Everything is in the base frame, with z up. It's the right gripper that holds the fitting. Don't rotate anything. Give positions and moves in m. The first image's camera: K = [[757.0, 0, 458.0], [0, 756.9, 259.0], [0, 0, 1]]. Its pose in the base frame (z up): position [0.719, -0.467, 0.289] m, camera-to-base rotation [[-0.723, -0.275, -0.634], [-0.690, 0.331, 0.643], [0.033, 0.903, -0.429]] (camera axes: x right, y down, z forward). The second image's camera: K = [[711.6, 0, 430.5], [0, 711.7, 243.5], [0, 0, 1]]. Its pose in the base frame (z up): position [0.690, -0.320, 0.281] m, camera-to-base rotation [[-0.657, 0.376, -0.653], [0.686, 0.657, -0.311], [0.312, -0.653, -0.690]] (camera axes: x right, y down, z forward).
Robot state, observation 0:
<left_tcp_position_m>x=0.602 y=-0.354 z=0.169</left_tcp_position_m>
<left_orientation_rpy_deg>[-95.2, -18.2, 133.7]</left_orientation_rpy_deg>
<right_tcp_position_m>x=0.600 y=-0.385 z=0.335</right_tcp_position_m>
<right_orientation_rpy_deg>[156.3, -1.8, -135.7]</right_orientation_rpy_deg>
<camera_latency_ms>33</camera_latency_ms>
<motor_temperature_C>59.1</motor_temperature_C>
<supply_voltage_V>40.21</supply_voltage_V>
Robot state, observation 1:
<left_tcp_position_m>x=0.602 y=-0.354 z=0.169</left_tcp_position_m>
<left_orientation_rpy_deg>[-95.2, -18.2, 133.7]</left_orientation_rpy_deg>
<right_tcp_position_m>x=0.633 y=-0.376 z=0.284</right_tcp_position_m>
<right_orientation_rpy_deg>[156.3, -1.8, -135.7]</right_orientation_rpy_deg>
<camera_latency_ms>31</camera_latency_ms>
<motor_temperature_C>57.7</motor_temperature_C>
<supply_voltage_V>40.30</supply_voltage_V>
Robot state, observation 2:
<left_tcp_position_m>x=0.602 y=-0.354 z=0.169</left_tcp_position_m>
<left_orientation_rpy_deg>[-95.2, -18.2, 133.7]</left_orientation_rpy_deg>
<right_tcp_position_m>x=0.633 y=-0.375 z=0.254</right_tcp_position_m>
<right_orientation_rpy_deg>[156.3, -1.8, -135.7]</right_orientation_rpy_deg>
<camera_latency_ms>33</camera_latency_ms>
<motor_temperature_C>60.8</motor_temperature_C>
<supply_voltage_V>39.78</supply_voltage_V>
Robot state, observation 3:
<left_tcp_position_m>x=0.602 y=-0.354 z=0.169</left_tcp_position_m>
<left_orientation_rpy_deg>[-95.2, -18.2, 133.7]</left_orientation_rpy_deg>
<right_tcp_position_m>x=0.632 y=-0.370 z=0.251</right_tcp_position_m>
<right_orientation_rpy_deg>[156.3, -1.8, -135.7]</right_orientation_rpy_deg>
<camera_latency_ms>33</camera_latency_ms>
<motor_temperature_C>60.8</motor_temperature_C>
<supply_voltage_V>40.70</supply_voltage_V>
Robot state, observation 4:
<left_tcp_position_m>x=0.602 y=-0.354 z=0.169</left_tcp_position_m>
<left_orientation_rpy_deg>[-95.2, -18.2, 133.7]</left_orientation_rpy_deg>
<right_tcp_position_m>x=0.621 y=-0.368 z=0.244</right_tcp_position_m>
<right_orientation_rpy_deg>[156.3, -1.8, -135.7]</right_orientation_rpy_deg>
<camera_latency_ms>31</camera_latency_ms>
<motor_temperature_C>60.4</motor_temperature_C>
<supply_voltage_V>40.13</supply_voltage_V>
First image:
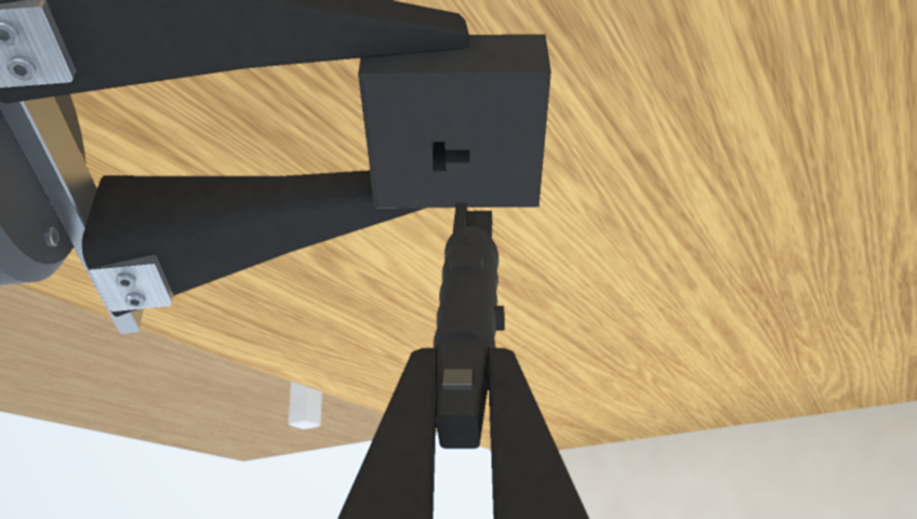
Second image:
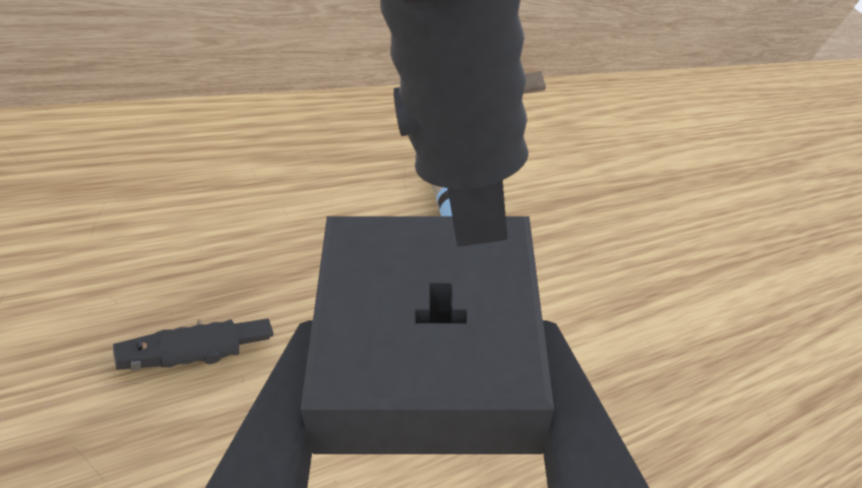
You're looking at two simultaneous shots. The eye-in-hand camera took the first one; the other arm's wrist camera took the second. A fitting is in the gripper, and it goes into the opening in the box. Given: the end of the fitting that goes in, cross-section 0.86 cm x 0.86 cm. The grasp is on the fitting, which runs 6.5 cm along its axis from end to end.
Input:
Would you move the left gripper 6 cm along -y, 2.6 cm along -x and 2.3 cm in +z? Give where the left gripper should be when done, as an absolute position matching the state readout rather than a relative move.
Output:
x=0.576 y=-0.414 z=0.192

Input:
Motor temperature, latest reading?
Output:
60.4 C

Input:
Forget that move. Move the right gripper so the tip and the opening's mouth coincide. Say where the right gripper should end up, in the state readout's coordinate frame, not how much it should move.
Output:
x=0.626 y=-0.366 z=0.228
